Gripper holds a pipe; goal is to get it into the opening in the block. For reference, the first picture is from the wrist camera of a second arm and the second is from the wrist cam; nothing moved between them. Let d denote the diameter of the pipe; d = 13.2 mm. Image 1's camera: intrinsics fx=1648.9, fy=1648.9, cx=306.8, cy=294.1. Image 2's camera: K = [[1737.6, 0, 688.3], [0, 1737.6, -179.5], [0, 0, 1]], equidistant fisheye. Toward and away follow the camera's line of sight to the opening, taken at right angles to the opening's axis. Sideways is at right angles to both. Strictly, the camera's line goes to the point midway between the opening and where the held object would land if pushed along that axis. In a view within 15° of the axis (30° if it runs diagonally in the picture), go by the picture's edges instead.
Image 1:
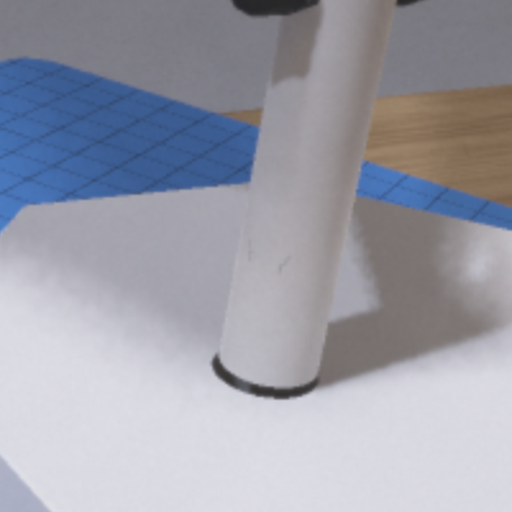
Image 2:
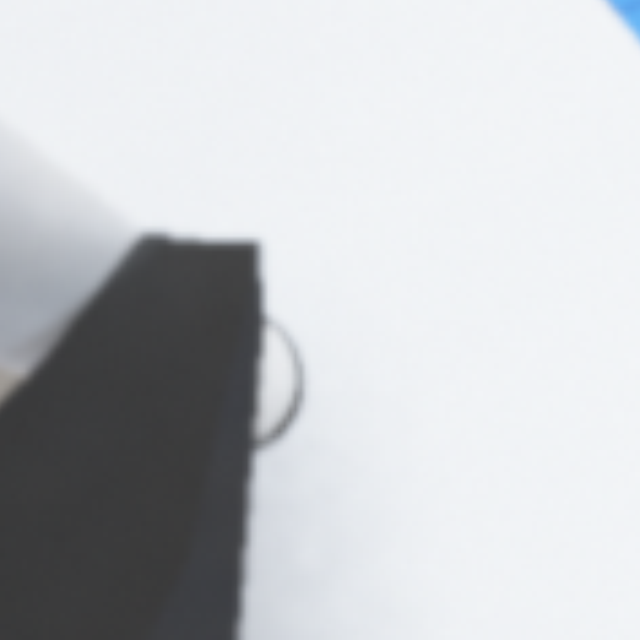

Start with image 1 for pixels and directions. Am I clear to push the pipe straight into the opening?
Yes. It's lined up and straight, so guide it straight in.
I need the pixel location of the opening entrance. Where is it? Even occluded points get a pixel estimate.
(265, 371)
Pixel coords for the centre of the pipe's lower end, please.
(268, 362)
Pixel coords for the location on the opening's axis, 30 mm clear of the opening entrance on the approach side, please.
(306, 160)
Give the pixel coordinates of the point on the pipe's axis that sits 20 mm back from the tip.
(295, 224)
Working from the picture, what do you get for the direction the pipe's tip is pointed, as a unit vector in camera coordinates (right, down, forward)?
[-0.18, 0.89, 0.42]
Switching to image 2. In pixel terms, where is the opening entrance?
(229, 382)
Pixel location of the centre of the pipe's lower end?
(225, 377)
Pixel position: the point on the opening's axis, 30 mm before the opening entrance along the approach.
(137, 332)
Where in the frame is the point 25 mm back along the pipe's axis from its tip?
(150, 336)
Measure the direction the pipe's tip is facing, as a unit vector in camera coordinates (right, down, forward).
[-0.02, 0.43, 0.90]
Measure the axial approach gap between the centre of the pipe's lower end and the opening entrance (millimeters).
1.5
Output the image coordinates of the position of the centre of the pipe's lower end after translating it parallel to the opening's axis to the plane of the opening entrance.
(229, 379)
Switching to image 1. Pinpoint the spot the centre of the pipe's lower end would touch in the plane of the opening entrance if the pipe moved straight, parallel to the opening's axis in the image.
(266, 372)
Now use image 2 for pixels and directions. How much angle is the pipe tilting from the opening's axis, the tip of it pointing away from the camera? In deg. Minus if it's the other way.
0
